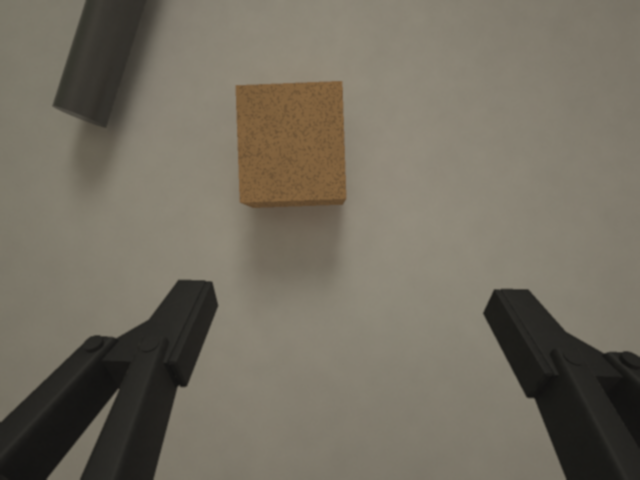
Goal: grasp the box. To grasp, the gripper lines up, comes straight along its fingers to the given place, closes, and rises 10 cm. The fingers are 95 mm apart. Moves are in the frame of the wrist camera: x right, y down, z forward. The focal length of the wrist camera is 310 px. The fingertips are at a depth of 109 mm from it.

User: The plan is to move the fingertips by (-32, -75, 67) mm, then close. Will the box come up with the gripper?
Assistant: Yes.
